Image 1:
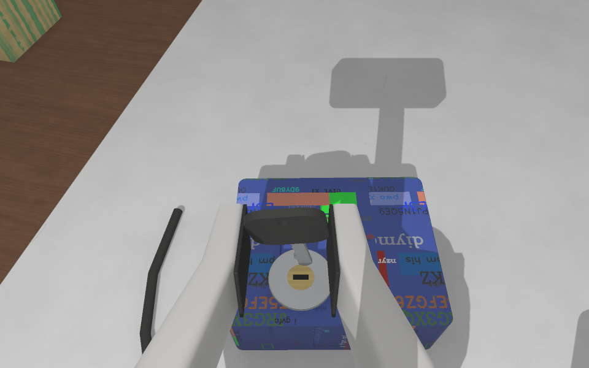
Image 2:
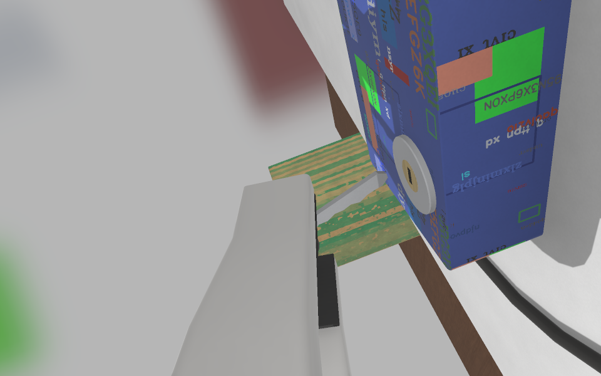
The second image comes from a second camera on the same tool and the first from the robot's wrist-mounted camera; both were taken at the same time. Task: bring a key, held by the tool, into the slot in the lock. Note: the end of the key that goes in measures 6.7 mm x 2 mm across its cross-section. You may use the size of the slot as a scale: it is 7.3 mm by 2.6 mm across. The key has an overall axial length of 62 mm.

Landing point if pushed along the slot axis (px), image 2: [405, 166]
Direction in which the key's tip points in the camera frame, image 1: [0.15, 0.43, 0.89]
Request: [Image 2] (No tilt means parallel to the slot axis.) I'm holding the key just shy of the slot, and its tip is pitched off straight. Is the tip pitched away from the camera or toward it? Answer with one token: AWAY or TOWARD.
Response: AWAY
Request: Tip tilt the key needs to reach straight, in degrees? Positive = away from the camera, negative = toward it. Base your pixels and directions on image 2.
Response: -3°
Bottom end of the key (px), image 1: [305, 263]
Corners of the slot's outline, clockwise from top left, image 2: [407, 166], [410, 170], [412, 185], [409, 181]
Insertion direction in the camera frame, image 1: [0.02, 0.60, 0.80]
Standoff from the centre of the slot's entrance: 8 mm
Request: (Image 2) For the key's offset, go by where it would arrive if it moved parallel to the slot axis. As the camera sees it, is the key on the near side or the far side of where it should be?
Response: the far side
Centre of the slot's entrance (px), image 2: [409, 176]
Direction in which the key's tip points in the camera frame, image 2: [0.83, -0.55, 0.09]
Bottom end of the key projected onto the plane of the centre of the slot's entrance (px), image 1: [305, 270]
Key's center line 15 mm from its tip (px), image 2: [352, 196]
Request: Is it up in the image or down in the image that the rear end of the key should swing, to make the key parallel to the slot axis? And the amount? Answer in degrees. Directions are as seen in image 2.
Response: 13° up
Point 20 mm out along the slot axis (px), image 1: [300, 257]
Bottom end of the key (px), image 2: [385, 174]
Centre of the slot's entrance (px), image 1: [300, 277]
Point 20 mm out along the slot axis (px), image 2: [358, 195]
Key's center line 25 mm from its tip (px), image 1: [297, 247]
